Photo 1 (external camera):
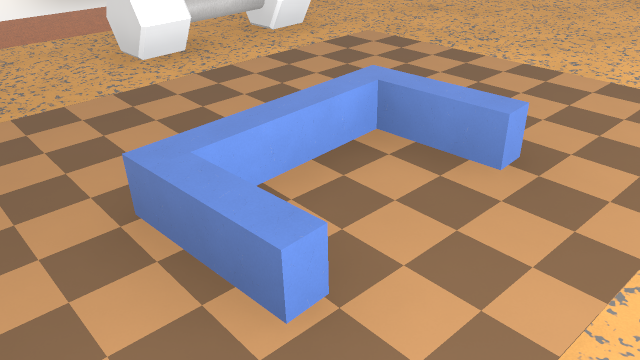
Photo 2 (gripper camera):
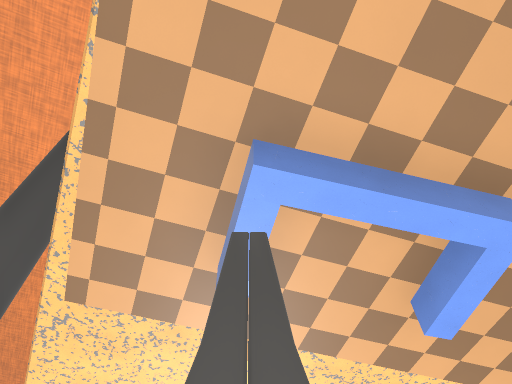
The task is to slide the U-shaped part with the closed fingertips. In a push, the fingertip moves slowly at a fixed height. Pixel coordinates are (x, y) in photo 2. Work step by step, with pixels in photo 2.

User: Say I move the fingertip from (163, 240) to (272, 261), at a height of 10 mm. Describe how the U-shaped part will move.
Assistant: Center of mass: (371, 230)
Looking along the push, its line passes 44 mm right of the center of mass.
Pushing on the right turns it counterclockwise.
Answer: It slides, and turns counterclockwise by about 10° (seen from above).
